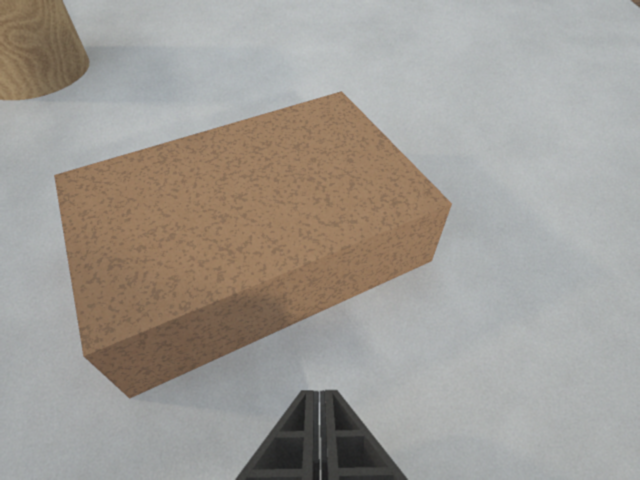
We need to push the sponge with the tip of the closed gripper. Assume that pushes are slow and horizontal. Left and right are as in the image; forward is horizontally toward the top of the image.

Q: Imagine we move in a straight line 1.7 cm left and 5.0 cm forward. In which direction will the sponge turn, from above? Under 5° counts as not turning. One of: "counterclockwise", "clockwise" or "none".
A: none

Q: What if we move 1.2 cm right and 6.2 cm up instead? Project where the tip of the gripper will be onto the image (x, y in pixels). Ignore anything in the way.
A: [407, 283]

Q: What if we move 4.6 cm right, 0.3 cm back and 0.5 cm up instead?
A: [522, 429]

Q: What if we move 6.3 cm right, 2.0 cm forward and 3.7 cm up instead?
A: [626, 264]

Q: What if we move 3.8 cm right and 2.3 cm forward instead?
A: [454, 333]

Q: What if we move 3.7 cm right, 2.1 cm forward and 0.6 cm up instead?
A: [459, 329]
